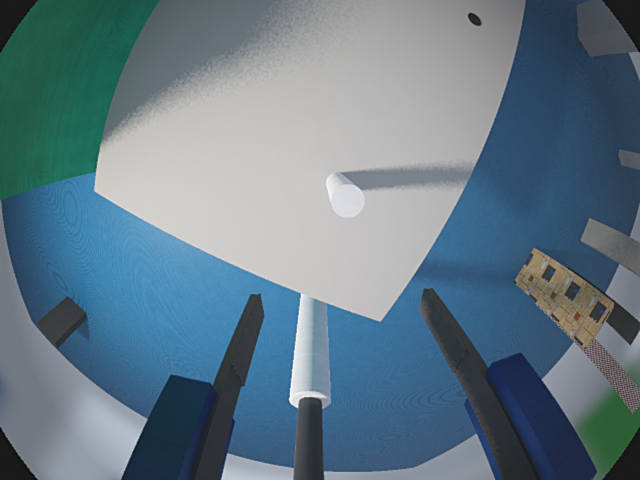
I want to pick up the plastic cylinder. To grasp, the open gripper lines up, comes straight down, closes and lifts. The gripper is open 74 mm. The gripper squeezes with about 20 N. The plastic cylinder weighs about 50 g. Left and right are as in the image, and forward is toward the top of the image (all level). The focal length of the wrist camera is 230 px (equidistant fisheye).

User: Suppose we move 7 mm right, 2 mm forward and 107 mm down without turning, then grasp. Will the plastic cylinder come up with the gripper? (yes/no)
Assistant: no

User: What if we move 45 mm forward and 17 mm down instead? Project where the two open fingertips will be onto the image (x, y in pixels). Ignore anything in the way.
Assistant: [261, 199] and [422, 198]

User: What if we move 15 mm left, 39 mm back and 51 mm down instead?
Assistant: [263, 305] and [364, 303]

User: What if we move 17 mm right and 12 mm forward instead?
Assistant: [299, 283] and [457, 275]

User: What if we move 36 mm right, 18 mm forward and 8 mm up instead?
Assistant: [346, 281] and [497, 270]

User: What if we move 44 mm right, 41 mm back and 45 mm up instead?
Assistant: [362, 435] and [499, 399]

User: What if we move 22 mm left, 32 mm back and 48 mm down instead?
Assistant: [252, 299] and [357, 298]

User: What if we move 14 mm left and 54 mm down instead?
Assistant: [259, 255] and [370, 253]

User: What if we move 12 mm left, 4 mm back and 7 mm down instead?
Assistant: [244, 302] and [392, 299]
